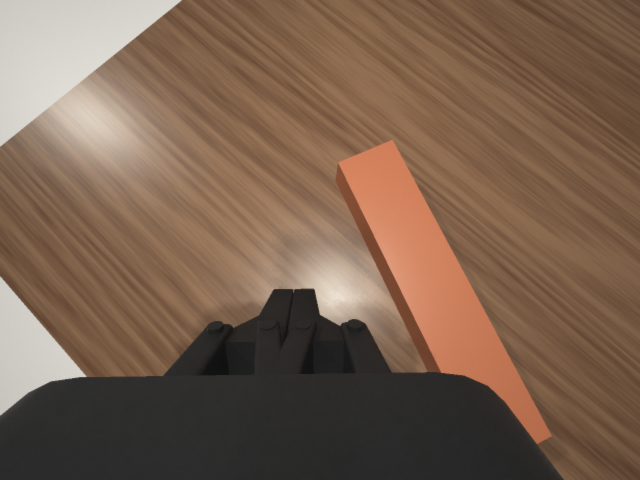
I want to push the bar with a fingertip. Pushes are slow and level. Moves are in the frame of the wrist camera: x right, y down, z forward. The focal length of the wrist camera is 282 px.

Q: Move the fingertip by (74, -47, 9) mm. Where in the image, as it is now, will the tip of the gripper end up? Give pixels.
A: (466, 202)

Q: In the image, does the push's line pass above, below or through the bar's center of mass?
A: Above it

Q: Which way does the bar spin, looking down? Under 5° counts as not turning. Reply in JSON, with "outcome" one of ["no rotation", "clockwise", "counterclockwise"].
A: {"outcome": "clockwise"}
